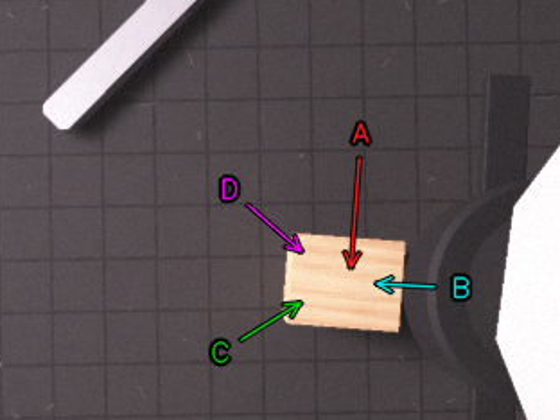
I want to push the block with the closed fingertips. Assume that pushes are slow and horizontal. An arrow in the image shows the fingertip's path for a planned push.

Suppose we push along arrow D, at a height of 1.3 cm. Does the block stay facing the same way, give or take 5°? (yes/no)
yes
